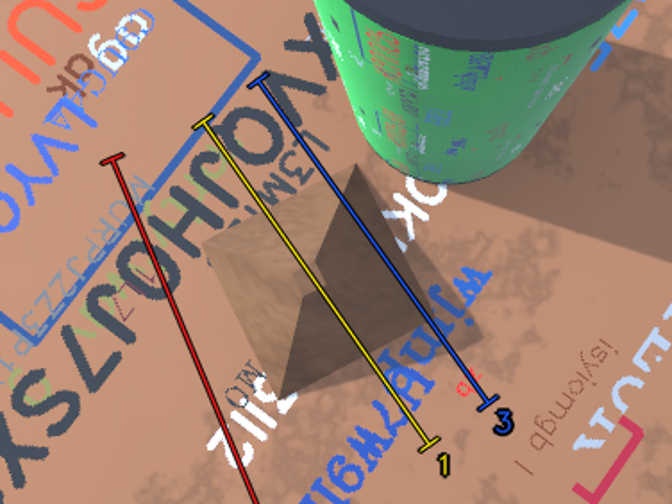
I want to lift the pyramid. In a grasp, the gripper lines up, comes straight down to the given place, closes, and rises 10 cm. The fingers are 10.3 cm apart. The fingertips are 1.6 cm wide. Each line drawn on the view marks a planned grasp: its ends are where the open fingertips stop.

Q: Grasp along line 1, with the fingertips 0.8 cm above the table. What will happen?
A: It slips out of the fingers as they lift.
